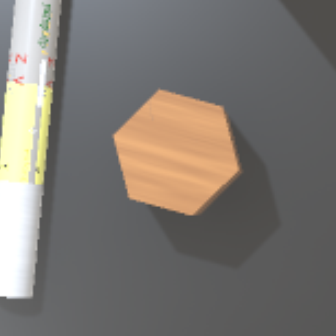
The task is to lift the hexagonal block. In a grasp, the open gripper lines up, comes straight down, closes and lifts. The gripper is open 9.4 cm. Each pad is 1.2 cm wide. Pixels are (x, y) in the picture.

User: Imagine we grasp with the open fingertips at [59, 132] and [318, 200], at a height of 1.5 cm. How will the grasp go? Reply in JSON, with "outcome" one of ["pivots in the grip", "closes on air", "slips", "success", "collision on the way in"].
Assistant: {"outcome": "success"}
